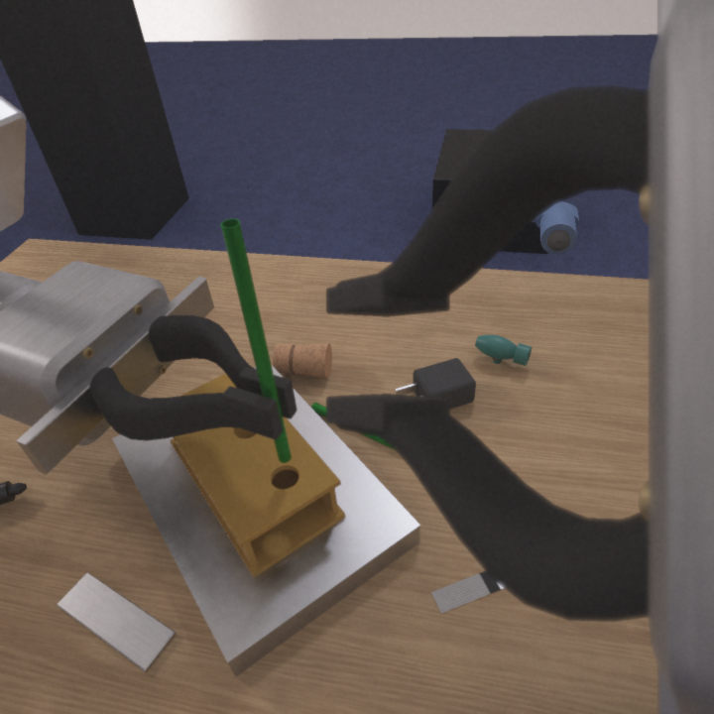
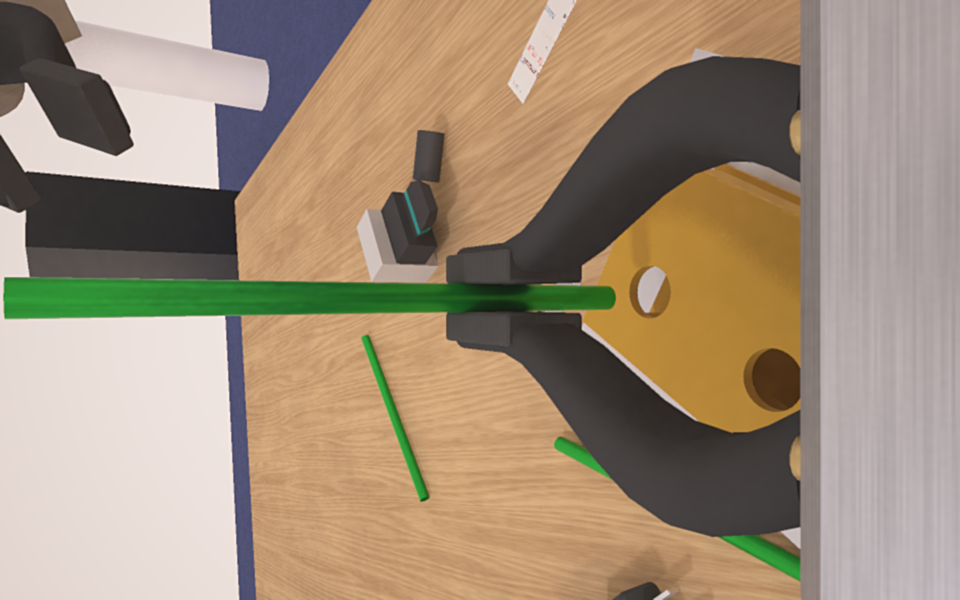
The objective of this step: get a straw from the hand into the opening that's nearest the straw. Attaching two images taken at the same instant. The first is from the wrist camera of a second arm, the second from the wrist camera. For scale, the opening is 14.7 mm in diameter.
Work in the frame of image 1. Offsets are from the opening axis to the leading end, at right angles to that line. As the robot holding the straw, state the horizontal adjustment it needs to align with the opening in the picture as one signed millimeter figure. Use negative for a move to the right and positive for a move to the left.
+2.3 mm
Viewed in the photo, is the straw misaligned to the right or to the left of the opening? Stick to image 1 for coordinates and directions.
Right
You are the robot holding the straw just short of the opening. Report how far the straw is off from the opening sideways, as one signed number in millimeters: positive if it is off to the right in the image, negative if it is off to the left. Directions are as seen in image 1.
+2.3 mm
